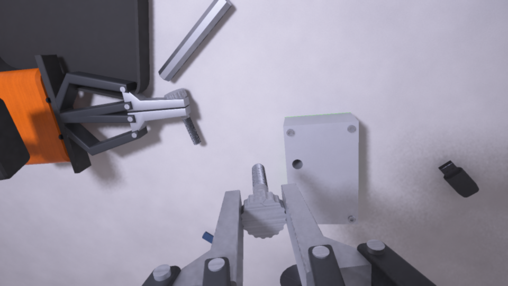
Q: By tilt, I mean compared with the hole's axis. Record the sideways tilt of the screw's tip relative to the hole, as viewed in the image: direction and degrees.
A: Left, 10°
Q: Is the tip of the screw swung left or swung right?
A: It's swung left.
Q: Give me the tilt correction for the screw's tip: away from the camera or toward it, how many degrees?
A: Toward the camera, 2°
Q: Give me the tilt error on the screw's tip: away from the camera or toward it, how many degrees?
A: Away from the camera, 2°
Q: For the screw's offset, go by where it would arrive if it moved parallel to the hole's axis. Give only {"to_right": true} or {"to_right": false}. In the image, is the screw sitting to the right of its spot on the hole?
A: {"to_right": false}
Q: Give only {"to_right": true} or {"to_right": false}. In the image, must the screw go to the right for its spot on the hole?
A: {"to_right": true}
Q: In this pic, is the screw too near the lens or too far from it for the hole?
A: Too near
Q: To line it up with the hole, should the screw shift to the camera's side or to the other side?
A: the other side
